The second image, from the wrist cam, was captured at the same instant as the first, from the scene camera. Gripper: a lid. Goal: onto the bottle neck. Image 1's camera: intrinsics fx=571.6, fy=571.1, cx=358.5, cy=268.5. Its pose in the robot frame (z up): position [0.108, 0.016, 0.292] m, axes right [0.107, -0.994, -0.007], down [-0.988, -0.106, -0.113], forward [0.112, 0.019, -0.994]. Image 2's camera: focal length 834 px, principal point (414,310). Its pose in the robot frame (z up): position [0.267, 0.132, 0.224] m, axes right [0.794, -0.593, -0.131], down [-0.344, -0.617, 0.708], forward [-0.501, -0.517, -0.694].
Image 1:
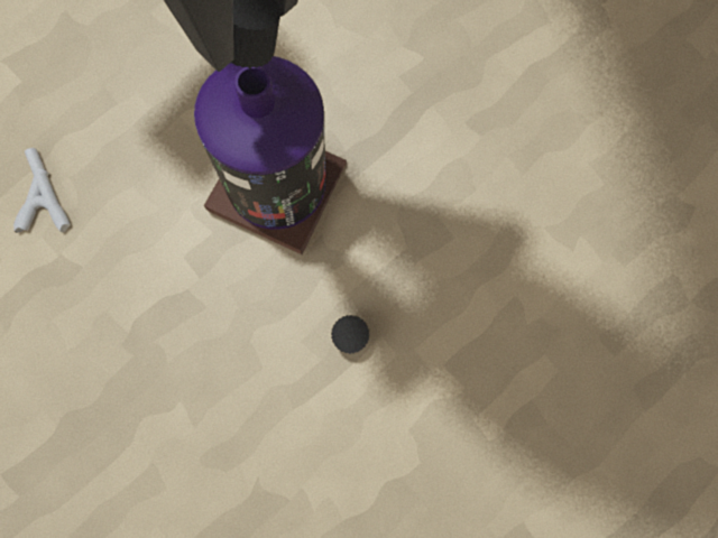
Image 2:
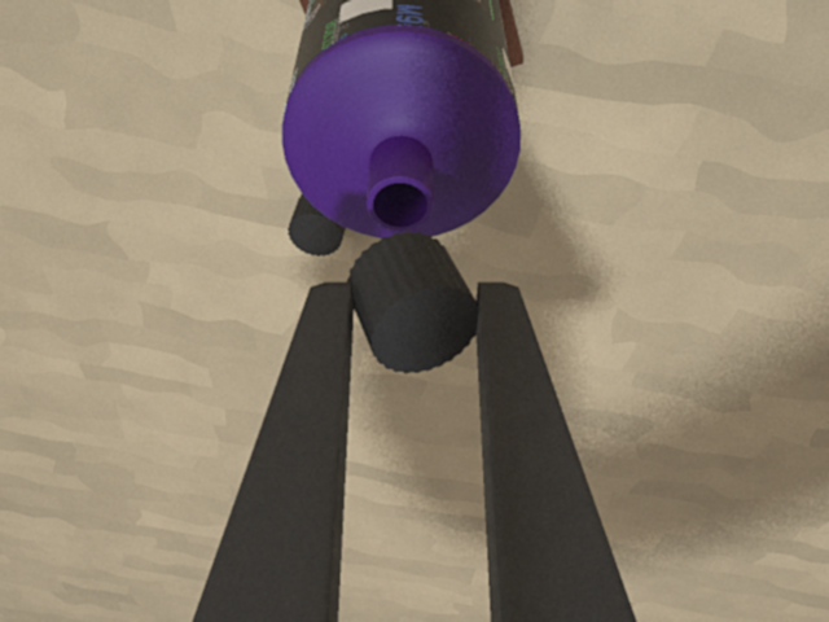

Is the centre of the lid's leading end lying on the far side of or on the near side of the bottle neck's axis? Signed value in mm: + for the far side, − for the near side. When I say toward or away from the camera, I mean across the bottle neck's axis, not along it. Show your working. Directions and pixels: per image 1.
Image 1: leading end at (245,46), bottle neck at (252,81)
Image 2: leading end at (399,276), bottle neck at (400,205)
Let g be the gap along the axis, d the offset away from image 1's camera, and s the offset to the right in image 1
s ≈ 0.2 mm
In image 1 it looks 10.8 mm out along the axis: 0.54 g + 0.84 d = 10.8
In image 2 it looks 12.1 mm out along the axis: 0.59 g - 0.69 d + 0.42 s = 12.1
Solving: g = 20.2 mm, d = -0.1 mm
=> -0.1
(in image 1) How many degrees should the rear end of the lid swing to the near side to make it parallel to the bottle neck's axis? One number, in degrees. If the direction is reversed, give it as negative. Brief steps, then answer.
Leading end at (245,46)
10 mm back along its center line: (247,20)
If it were straight, that would be at (240,25)
The difference has a component of 5.3 px to the far side
At about 2.9 px/mm, that's 5.3 / 2.9 = 1.8 mm
Its rear end leans asin(1.8 / 10) = 10° that way, so its leading end points to the near side
=> 10
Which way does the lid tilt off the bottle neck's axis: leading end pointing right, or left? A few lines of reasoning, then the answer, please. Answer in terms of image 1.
Leading end at (245,46)
10 mm back along its center line: (247,20)
If it were straight, that would be at (240,25)
The difference has a component of 8.7 px right
At about 3.34 px/mm, that's 8.7 / 3.34 = 2.6 mm
Its rear end leans asin(2.6 / 10) = 15° that way, so its leading end points left
=> left
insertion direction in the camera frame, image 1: [-0.05, 0.24, 0.97]
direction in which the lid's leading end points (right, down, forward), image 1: [-0.26, 0.45, 0.85]
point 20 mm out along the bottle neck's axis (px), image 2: (398,273)
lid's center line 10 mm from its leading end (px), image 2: (417,313)
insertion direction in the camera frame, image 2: [0.00, -0.68, 0.73]
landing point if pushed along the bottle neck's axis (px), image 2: (400,206)
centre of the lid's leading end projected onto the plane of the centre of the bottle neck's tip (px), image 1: (253,81)
